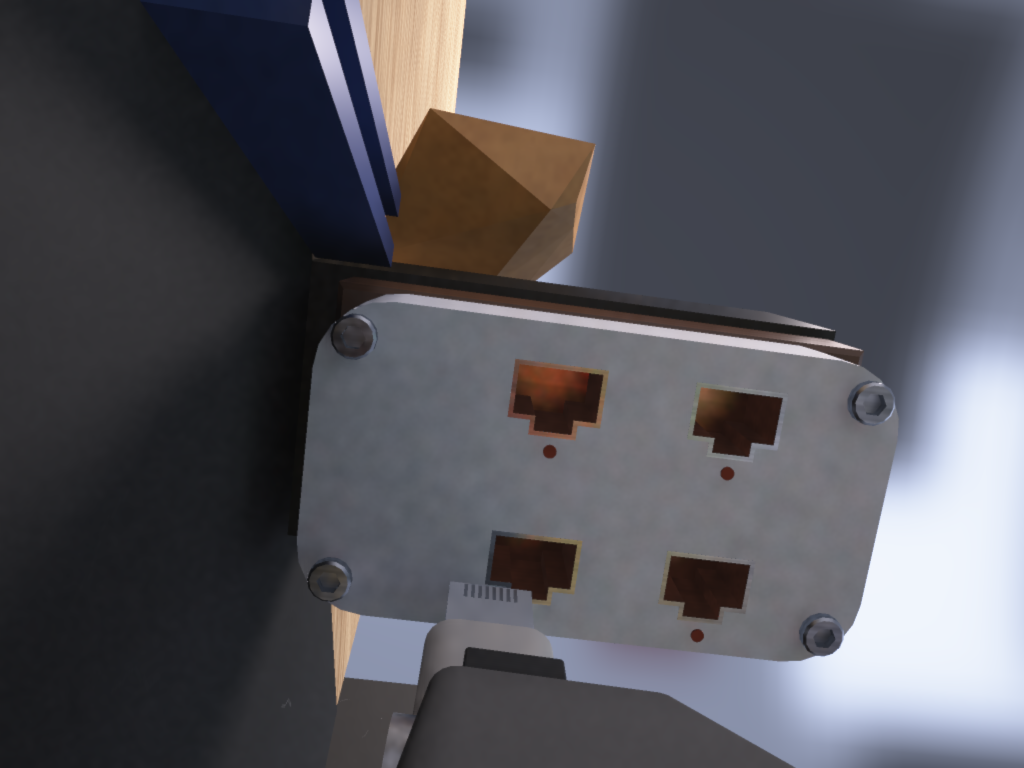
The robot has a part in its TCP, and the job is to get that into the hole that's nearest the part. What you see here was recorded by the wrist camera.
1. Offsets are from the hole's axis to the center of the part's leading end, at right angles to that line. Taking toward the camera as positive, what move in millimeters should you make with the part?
3.6 mm

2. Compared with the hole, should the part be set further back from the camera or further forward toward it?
Further forward

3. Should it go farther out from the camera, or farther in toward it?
Farther in toward the camera, 3.6 mm.

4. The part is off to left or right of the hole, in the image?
Left

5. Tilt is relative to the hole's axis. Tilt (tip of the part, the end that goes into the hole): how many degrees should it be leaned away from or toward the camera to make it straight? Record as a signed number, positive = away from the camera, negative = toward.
4°

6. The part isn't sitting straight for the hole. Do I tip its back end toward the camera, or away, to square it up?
Toward

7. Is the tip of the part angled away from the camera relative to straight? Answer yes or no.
no
